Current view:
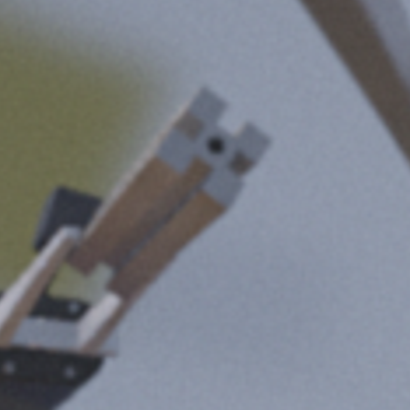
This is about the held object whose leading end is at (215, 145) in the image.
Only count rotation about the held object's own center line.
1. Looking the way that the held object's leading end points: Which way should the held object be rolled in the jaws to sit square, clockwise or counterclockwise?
clockwise
